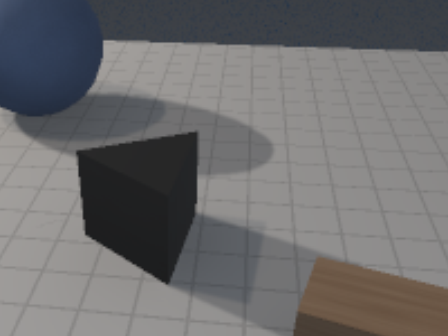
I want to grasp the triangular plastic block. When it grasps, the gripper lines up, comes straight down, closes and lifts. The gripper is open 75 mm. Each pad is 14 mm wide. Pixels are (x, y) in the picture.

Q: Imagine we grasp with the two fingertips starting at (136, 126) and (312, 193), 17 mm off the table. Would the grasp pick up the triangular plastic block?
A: No
